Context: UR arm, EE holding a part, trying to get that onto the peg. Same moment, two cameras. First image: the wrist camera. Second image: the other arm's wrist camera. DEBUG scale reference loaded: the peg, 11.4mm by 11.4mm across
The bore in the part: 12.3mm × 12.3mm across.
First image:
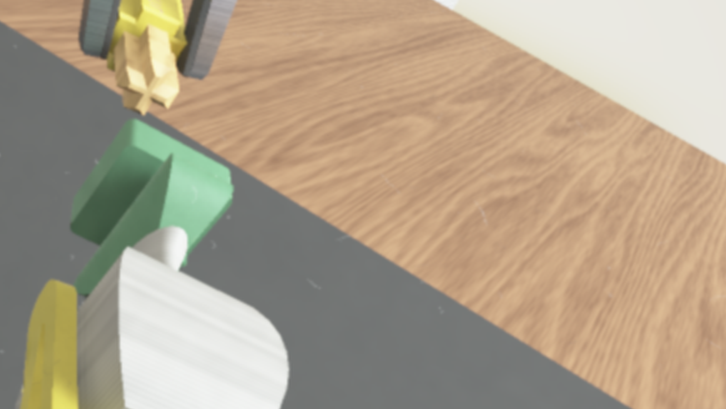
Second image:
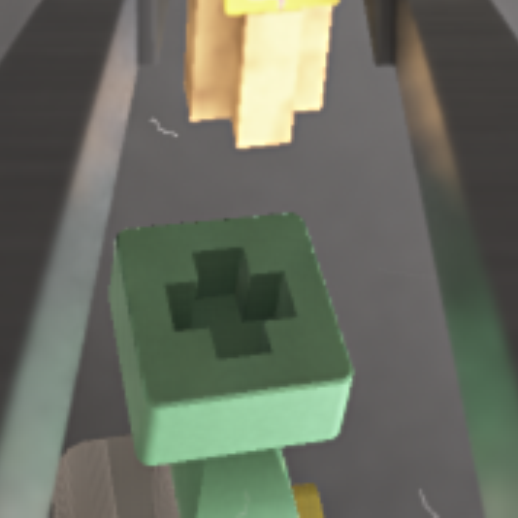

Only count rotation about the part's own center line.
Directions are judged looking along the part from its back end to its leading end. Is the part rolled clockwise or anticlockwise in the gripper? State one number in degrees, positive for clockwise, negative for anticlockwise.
+3.4

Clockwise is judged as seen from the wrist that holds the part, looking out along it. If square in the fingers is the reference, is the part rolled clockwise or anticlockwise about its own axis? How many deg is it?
clockwise, 3.4°

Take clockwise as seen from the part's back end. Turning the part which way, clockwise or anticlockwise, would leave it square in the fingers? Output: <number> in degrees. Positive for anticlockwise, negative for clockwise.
+3.4

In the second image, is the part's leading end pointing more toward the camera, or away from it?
toward

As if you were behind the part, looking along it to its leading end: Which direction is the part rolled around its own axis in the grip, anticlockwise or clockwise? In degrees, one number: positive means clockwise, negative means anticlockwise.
+3.4
